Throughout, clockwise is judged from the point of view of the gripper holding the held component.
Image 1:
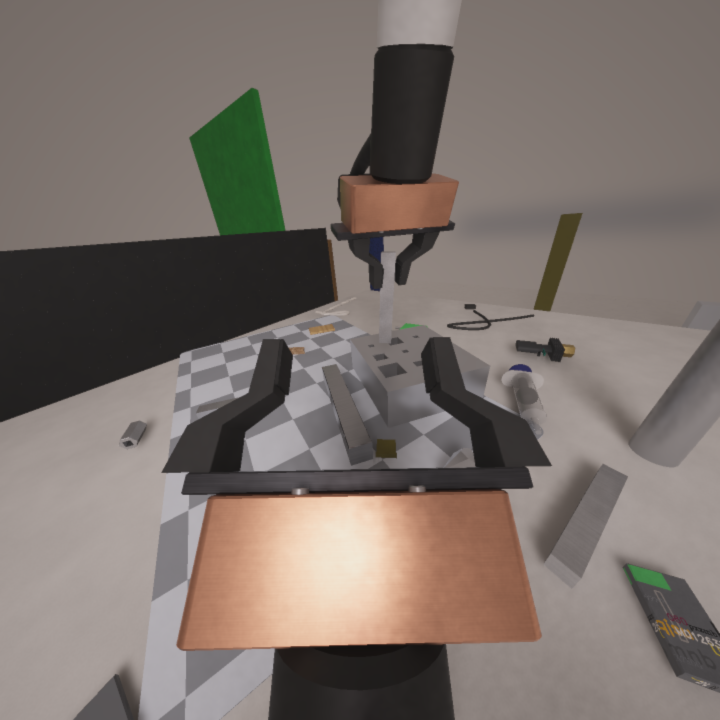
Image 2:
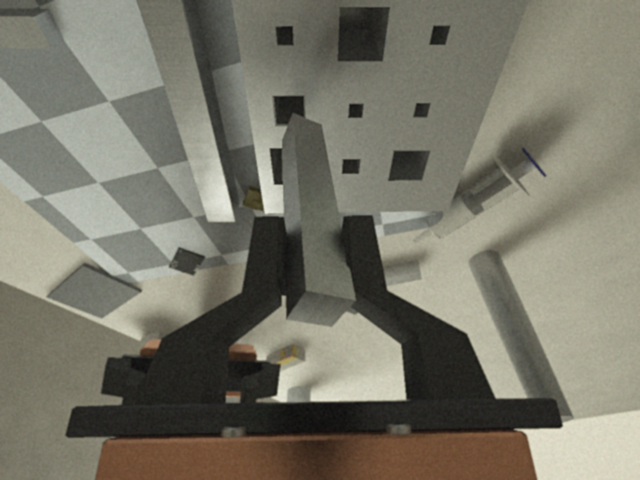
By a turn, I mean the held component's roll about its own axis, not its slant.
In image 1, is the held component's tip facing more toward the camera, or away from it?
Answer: Away

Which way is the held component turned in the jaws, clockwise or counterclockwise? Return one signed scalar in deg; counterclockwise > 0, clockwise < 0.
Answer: -24.6

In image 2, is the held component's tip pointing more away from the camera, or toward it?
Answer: Away
